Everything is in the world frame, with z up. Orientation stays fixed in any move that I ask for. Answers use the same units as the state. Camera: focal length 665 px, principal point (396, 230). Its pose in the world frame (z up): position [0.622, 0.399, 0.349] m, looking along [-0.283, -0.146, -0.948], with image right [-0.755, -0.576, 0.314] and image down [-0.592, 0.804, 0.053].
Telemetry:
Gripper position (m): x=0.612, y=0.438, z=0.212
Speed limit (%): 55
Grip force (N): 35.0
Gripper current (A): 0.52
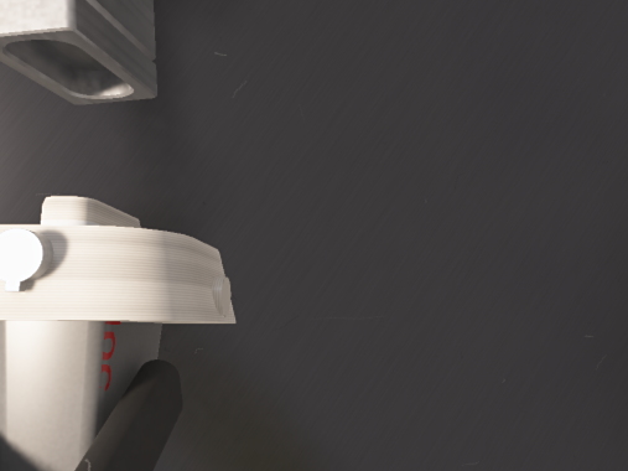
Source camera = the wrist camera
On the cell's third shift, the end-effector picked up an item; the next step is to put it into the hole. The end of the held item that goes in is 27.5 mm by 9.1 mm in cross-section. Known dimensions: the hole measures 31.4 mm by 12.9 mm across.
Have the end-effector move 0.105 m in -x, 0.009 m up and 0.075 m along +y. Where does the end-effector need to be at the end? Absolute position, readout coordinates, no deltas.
x=0.507, y=0.513, z=0.221
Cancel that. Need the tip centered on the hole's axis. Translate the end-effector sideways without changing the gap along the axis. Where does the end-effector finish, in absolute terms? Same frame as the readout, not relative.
x=0.614, y=0.441, z=0.208
